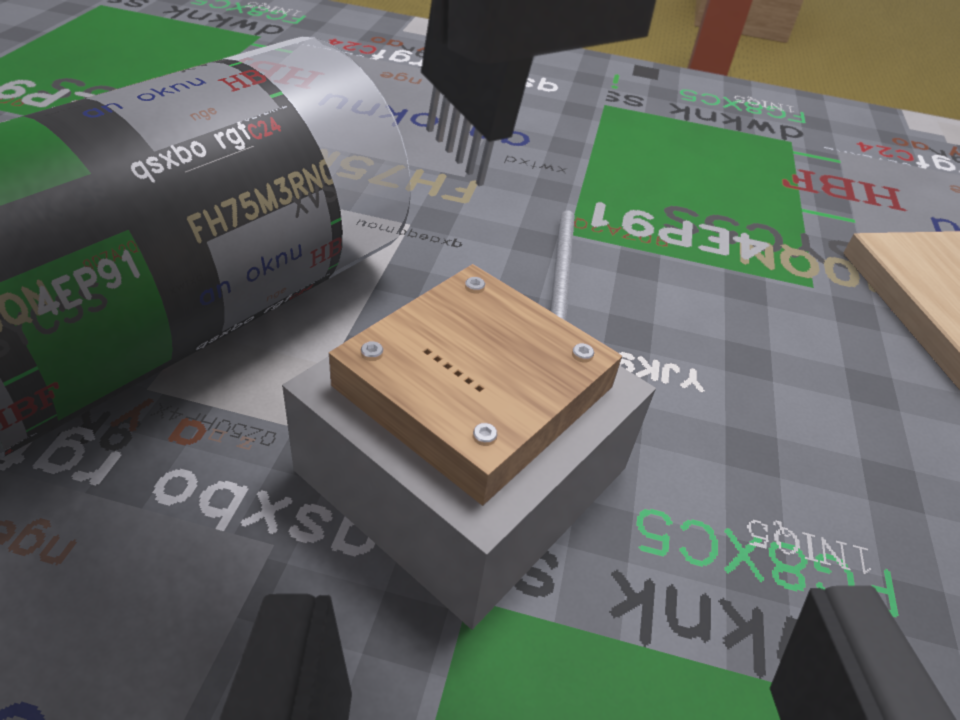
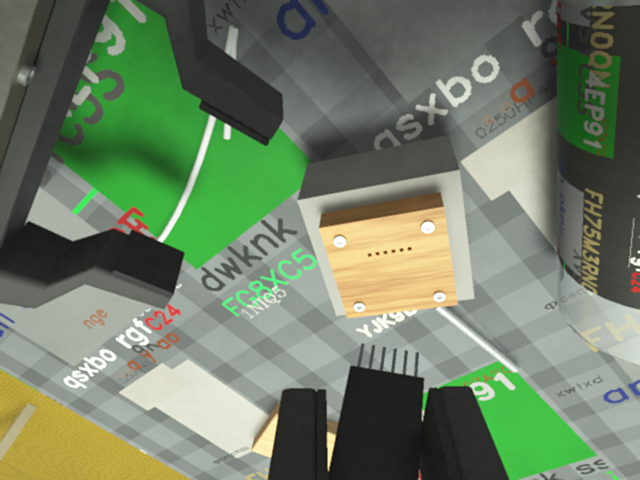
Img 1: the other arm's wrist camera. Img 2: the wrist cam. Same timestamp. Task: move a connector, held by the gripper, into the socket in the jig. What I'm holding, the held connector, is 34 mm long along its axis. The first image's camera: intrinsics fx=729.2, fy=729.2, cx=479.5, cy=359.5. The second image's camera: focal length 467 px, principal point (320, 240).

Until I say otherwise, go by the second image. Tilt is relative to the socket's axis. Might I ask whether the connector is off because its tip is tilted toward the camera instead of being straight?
Yes
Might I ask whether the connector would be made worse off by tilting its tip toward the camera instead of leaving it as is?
Yes
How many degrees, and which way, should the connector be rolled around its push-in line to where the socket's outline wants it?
14° counterclockwise.
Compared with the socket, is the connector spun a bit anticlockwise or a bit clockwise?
clockwise
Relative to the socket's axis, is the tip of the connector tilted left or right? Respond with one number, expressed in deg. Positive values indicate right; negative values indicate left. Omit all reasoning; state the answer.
7
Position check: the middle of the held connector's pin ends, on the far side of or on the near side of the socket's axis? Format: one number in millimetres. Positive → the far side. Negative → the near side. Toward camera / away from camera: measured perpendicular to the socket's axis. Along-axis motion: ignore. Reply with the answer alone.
-4.3
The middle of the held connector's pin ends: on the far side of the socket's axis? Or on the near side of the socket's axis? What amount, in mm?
Near side, 4.3 mm
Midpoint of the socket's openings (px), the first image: (452, 369)
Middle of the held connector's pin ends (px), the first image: (453, 156)
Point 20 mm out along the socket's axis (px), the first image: (461, 281)
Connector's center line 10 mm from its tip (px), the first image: (468, 87)
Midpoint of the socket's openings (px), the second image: (389, 251)
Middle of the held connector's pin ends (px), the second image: (389, 348)
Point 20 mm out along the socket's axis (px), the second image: (390, 294)
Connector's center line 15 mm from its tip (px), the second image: (382, 404)
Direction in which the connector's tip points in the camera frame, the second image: [0.22, -0.61, 0.77]
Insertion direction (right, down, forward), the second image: [0.10, -0.58, 0.81]
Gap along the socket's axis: 43.8 mm
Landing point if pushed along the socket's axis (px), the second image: (386, 240)
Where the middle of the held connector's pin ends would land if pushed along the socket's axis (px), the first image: (436, 381)
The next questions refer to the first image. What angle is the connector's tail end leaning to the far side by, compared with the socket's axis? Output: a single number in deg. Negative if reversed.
-4
